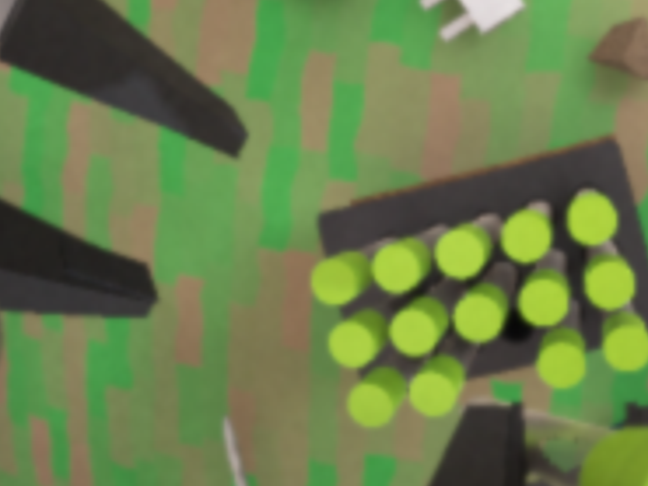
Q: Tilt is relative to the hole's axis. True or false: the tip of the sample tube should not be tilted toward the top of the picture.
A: False

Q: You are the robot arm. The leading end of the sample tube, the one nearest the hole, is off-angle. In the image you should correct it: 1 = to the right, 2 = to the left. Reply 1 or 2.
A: 1

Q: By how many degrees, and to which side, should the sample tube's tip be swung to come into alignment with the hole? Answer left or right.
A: 16 degrees, right

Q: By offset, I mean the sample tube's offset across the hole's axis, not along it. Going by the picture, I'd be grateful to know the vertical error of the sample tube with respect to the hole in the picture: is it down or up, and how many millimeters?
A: Down, 2.0 mm

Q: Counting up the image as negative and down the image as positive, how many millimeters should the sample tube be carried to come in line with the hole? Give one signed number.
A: -2.0 mm
